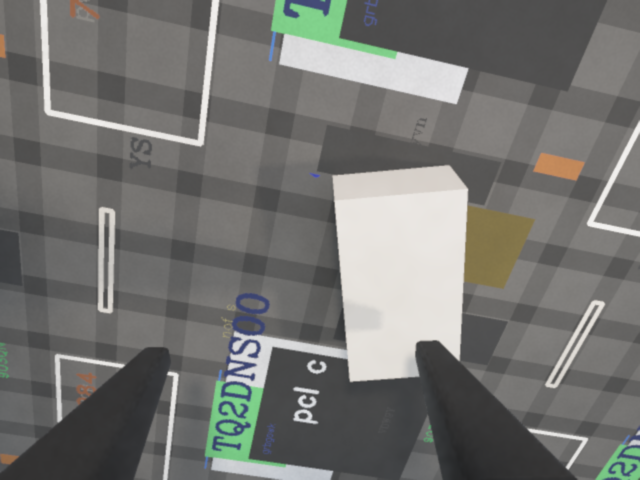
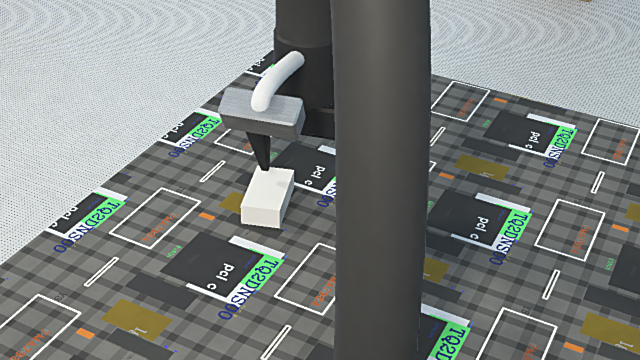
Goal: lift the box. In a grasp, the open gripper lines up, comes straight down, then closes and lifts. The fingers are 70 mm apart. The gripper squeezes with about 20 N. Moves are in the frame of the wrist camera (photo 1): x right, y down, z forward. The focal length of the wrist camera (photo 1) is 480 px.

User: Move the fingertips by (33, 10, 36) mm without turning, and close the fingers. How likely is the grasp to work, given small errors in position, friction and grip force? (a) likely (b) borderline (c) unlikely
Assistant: b
